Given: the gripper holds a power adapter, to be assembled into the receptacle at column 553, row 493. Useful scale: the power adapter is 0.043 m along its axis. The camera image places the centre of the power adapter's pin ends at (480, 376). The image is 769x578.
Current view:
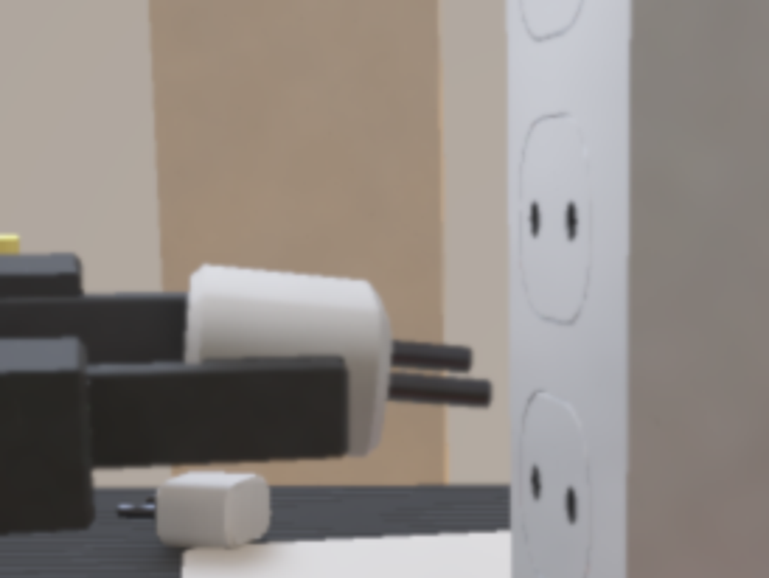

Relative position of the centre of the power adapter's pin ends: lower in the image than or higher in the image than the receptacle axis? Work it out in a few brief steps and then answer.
Leading end at (480, 376), receptacle at (553, 493)
Gap along the axis ≈ 9.7 mm
Pushed straight in, it lands at (541, 374)
Its miss has a component of 119.5 px up in the image
Scale that way ≈ 6.53 px/mm
Offset = 119.5 / 6.53 = 18.3 mm
So: higher

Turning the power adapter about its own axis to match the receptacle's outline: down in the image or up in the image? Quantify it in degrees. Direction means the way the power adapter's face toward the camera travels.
10° up

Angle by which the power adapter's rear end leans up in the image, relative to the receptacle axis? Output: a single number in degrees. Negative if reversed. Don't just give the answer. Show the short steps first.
Leading end at (480, 376)
30 mm back along its center line: (278, 359)
If it were straight, that would be at (278, 383)
The difference has a component of 23.7 px up in the image
At about 6.88 px/mm, that's 23.7 / 6.88 = 3.4 mm
Its rear end leans asin(3.4 / 30) = 7° that way, so its leading end points down in the image
So: 7

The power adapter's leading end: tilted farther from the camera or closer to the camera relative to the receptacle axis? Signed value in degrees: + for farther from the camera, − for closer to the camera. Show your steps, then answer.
If it were straight, the power adapter would be seen about 76° from end-on
It's seen about 80° from end-on
Its rear end leans 80 - 76 = 4° farther from the camera, so its leading end points closer to the camera
So: -4

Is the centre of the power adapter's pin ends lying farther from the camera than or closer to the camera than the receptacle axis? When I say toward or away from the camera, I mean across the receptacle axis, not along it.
farther

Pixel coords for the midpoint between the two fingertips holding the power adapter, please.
(325, 367)

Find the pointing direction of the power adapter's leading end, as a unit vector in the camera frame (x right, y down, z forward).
[0.96, 0.06, 0.29]
